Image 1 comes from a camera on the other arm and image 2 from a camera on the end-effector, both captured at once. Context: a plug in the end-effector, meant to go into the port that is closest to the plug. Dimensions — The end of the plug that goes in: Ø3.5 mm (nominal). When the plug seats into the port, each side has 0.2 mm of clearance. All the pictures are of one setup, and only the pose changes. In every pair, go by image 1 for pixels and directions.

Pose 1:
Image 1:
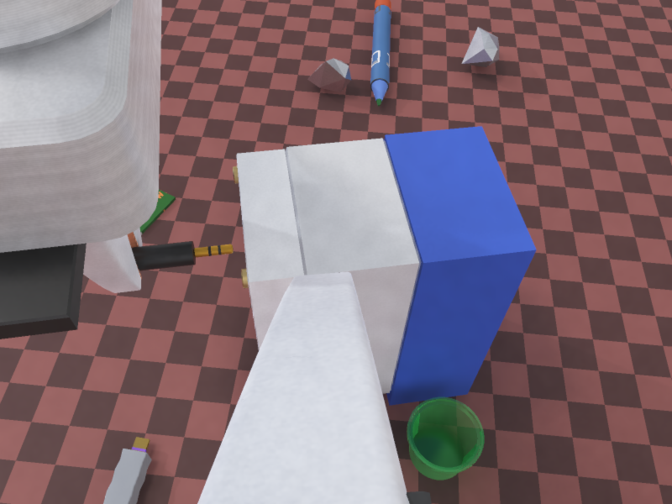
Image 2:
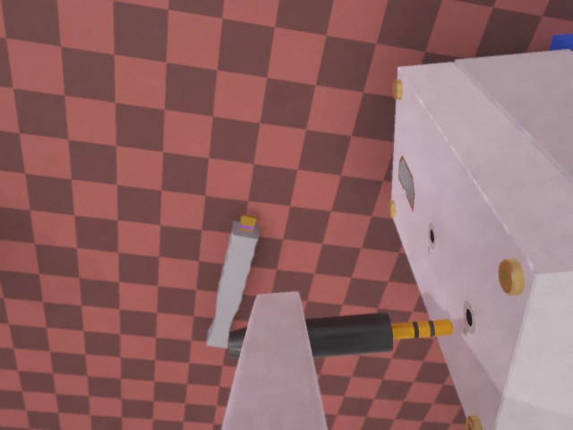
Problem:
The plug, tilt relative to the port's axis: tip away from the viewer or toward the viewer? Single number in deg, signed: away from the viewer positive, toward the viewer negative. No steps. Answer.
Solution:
0

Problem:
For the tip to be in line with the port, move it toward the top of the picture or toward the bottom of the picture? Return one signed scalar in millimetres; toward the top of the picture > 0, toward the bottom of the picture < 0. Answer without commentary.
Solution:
-2.0

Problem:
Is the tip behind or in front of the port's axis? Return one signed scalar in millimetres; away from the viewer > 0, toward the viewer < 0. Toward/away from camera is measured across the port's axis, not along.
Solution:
-1.9

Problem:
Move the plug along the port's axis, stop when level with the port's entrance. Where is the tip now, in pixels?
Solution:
(246, 247)

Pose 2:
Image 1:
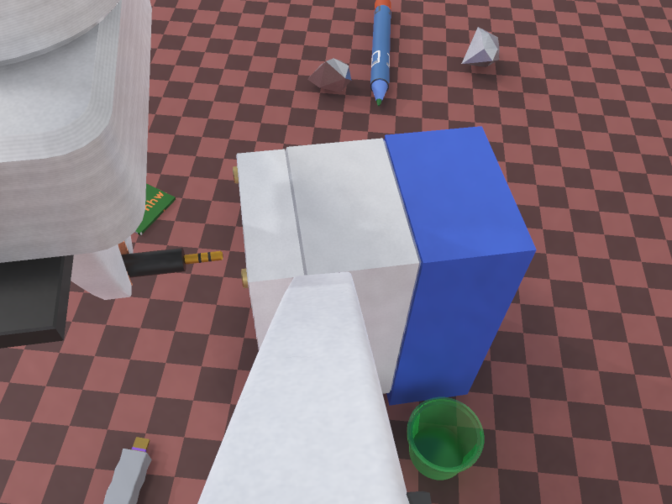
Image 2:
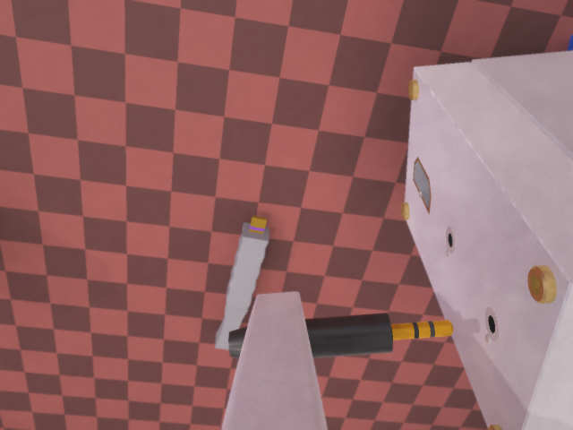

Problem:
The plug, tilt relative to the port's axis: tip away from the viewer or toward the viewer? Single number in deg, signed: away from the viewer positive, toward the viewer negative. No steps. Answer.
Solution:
0

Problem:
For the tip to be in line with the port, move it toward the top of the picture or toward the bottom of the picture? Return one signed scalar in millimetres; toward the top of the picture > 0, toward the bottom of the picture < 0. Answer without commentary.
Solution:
0.1

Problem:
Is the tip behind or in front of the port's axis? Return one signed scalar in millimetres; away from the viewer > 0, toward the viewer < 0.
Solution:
-0.1

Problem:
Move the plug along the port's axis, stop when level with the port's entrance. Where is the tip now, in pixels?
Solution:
(247, 252)

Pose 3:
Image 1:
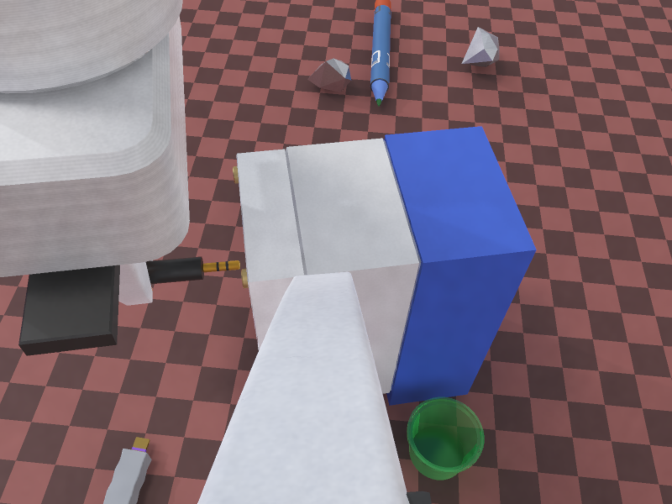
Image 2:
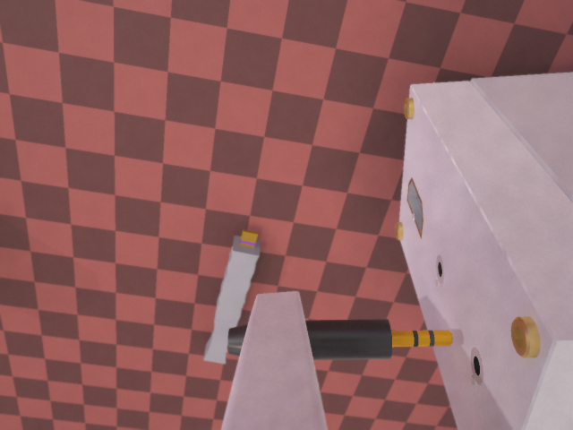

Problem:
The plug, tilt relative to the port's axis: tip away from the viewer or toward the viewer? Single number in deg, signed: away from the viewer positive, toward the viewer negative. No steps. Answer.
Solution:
-1

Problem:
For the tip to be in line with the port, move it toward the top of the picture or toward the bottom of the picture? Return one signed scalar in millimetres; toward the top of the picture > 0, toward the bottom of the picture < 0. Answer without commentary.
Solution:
4.3

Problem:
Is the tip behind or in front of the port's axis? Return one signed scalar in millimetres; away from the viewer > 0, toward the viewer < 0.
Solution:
6.1

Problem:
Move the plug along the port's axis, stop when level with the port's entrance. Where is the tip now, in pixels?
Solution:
(248, 263)

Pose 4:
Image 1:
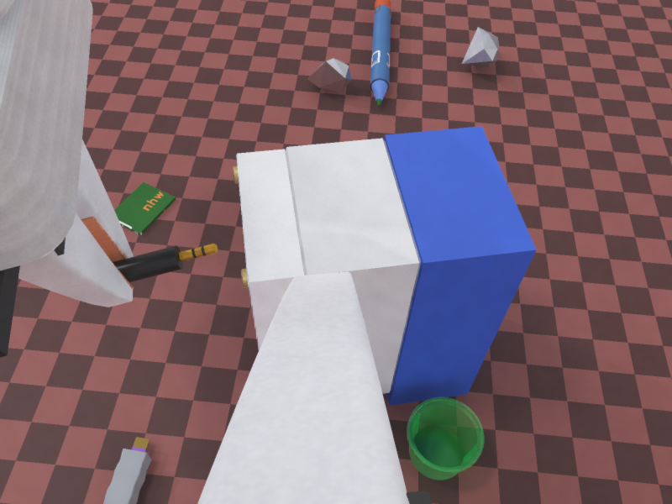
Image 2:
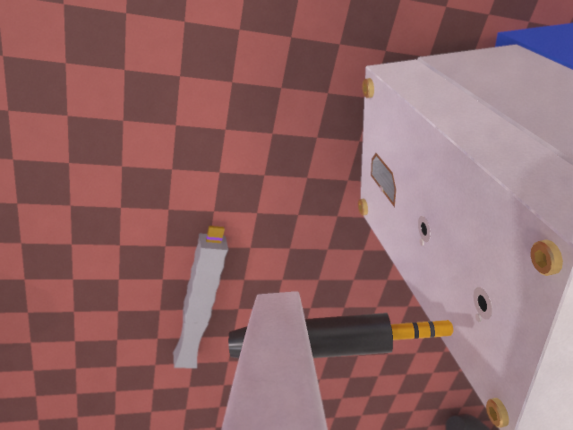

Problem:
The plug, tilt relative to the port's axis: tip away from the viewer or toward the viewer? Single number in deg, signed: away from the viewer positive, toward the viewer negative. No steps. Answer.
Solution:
-8

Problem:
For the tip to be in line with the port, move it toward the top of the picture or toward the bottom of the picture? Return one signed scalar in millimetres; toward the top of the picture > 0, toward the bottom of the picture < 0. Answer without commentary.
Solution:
-3.0

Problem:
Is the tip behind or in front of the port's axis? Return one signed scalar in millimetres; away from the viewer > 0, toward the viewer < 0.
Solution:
-3.9

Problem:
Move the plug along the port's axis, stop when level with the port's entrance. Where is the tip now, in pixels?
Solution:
(245, 244)
